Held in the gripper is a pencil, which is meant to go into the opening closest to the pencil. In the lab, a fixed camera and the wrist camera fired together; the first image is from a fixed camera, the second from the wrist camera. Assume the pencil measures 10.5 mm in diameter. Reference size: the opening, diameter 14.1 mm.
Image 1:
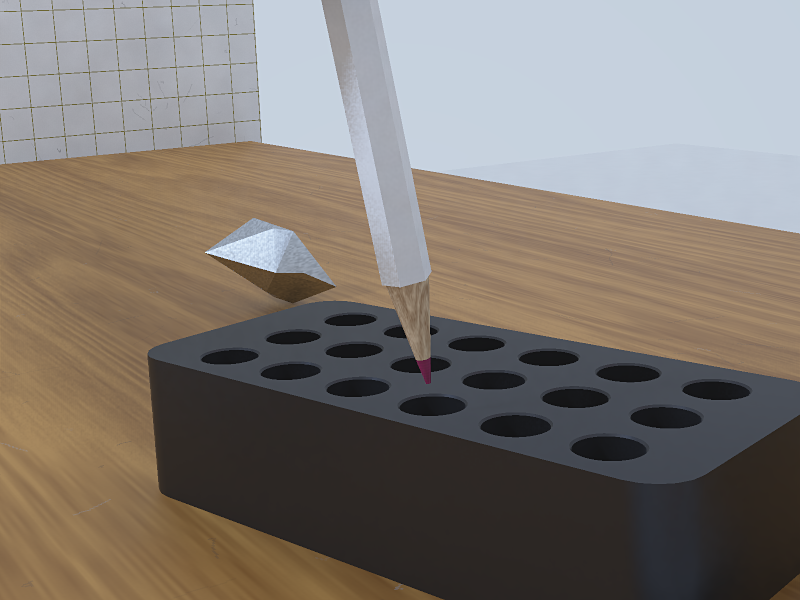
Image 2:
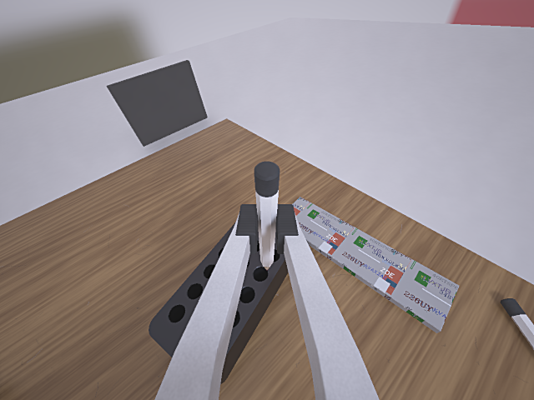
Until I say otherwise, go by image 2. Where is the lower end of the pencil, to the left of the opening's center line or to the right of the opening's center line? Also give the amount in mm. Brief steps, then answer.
Leading end at [266, 269], opening at [260, 273]
Gap along the axis ≈ 6.9 mm
Pushed straight in, it lands at [267, 273]
Its miss has a component of 7.2 px right
Scale that way ≈ 1.08 px/mm
Offset = 7.2 / 1.08 = 6.7 mm
Answer: 6.7 mm right
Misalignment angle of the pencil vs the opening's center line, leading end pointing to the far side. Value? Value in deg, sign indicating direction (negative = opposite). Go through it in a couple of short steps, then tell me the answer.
Leading end at [266, 269]
50 mm back along its center line: [266, 248]
If it were straight, that would be at [259, 239]
The difference has a component of 10.0 px to the near side
At about 1.18 px/mm, that's 10.0 / 1.18 = 8.5 mm
Its top leans asin(8.5 / 50) = 10° that way, so its leading end points to the far side
Answer: +10
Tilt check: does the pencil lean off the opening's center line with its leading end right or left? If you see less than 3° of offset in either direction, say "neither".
Left
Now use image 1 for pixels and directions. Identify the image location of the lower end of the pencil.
[428, 383]
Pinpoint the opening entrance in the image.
[432, 404]
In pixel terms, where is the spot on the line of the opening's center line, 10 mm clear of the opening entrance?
[431, 359]
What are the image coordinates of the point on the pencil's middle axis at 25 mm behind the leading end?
[404, 269]
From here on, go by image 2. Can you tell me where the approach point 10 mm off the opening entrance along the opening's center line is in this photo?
[259, 268]
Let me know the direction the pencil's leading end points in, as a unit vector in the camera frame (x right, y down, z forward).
[0.00, 0.57, 0.82]
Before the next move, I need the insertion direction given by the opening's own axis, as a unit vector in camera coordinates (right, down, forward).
[0.11, 0.68, 0.73]
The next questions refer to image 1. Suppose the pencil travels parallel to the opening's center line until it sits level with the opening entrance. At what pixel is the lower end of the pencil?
[429, 414]
